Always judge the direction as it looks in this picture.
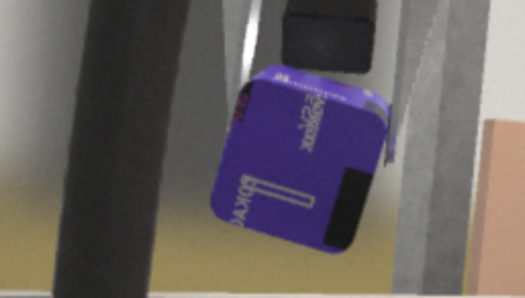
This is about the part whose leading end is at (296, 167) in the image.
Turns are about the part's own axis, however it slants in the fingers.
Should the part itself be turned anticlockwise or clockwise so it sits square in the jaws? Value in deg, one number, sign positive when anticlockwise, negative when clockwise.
12
